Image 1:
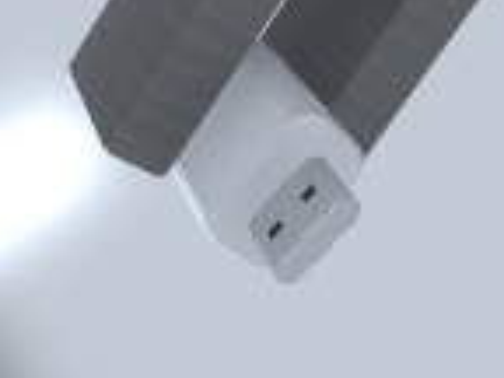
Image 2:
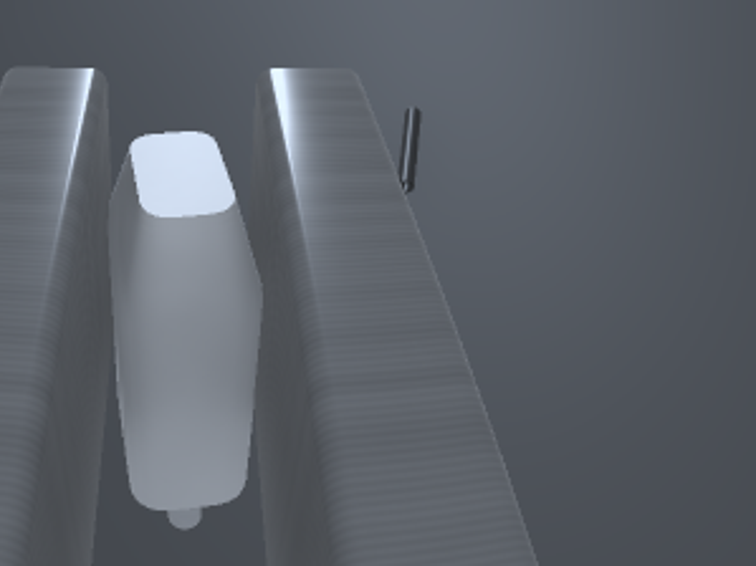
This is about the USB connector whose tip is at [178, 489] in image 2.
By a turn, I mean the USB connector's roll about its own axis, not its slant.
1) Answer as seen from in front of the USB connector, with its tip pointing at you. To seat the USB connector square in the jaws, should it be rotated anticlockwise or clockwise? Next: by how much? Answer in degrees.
anticlockwise, 9.0°

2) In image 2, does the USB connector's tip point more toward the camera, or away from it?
away
